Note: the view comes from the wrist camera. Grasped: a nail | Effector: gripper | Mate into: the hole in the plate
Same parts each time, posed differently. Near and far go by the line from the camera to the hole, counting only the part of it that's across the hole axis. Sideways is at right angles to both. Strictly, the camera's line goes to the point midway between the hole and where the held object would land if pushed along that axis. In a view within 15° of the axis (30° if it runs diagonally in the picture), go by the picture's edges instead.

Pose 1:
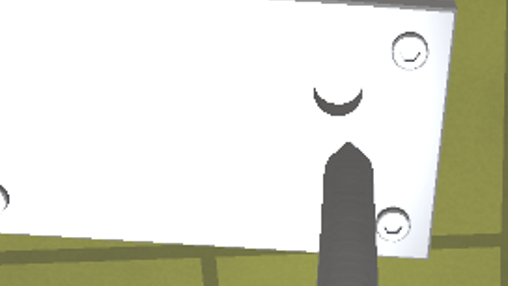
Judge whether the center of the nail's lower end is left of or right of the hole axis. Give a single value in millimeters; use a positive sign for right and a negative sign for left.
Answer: 1
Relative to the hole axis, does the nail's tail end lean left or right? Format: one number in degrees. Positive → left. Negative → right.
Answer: 0
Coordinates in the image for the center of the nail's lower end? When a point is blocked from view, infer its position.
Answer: (348, 144)
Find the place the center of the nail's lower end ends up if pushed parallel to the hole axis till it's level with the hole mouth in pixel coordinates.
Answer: (348, 115)

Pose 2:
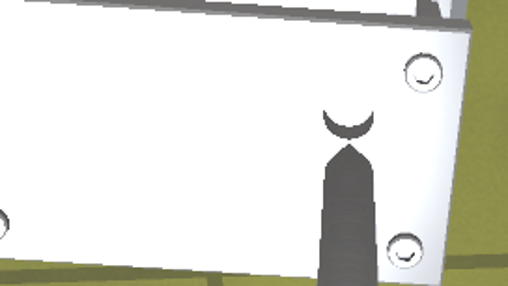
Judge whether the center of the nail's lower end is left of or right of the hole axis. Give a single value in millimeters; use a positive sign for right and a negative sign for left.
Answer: 0
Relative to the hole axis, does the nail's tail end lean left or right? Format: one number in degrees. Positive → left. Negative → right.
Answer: 0
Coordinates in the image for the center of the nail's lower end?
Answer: (349, 146)
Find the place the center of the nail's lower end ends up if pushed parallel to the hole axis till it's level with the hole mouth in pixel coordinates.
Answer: (349, 133)

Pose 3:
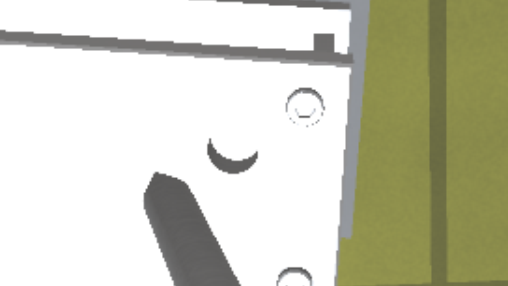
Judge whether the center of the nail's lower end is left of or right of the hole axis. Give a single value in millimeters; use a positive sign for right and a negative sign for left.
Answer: -8
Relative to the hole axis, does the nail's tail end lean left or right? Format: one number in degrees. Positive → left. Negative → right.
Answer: -16
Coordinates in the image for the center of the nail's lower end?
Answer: (156, 175)
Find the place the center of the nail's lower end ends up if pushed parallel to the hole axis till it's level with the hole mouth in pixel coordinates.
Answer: (163, 158)

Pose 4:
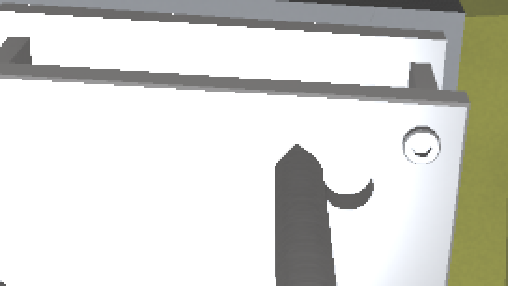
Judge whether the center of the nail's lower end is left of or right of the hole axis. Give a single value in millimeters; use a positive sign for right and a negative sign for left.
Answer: -6
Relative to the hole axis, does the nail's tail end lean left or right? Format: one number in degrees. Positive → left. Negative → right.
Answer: -3
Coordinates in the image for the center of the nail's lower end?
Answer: (296, 146)
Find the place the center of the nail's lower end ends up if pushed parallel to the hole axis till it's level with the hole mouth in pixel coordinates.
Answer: (297, 139)

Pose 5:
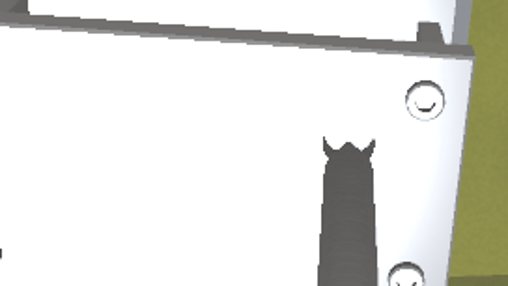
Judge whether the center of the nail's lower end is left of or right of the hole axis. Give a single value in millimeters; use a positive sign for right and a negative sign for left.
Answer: 0
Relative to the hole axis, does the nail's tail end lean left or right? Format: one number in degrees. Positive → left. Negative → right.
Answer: 0
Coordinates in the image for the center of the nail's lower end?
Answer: (348, 144)
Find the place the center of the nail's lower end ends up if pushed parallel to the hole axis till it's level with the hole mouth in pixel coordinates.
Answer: (348, 143)

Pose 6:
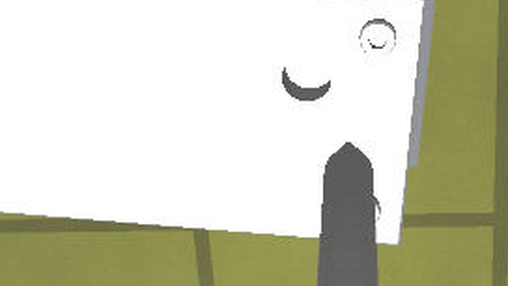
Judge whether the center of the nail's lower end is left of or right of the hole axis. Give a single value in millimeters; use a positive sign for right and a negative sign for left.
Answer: 6
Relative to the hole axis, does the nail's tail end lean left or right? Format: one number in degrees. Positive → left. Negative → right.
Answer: -2
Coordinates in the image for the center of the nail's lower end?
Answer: (348, 144)
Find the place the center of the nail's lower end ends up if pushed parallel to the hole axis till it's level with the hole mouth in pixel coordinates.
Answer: (352, 112)

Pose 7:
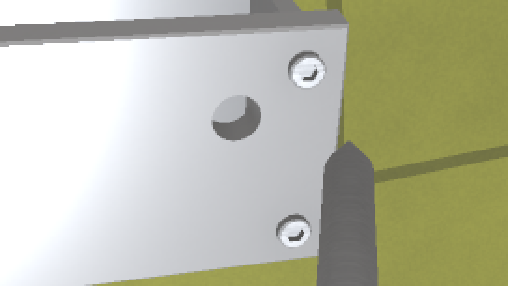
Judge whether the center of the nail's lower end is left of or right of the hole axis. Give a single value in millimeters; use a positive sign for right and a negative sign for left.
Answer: 10
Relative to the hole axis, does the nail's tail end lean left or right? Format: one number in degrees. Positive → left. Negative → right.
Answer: 13
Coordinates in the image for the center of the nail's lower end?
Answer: (348, 144)
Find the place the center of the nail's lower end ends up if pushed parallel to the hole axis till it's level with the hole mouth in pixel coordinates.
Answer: (320, 102)

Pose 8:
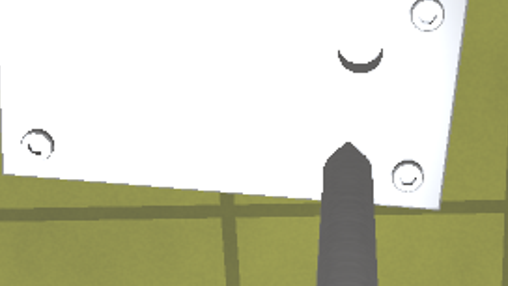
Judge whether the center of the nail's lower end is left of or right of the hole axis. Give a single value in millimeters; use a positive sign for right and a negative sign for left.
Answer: -2
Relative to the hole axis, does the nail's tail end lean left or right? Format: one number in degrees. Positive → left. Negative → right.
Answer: 0
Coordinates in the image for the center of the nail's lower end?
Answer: (348, 144)
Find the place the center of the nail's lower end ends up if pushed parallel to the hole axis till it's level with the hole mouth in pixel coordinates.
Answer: (348, 81)
